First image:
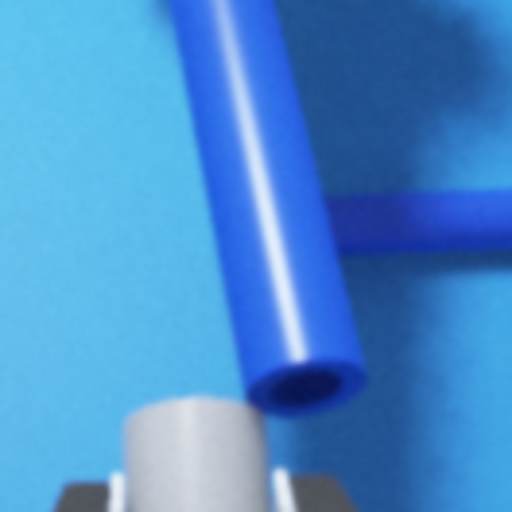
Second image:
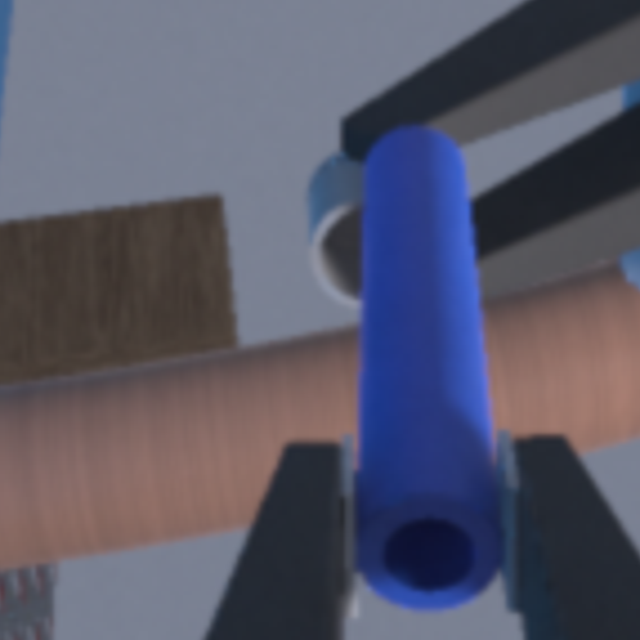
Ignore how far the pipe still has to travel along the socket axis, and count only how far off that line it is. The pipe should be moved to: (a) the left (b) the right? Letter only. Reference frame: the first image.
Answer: a
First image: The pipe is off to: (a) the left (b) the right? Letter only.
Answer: b
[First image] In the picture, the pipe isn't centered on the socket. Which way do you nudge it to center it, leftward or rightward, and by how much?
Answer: Leftward, 15 mm
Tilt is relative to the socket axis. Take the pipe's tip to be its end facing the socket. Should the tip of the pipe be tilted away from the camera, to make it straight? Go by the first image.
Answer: Yes
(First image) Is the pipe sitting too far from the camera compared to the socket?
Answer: No
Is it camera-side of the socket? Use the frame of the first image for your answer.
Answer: Yes.
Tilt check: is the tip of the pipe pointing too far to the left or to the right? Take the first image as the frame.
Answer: right
